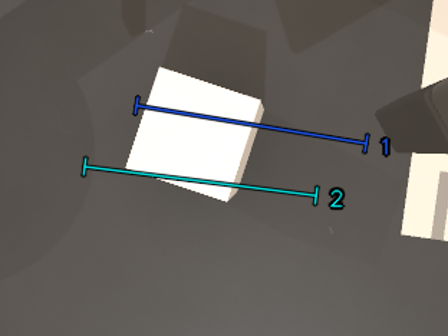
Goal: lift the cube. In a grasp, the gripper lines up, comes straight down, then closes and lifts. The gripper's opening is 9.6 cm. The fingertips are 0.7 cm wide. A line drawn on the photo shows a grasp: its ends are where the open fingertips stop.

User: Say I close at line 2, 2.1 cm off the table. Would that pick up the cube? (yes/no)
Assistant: yes
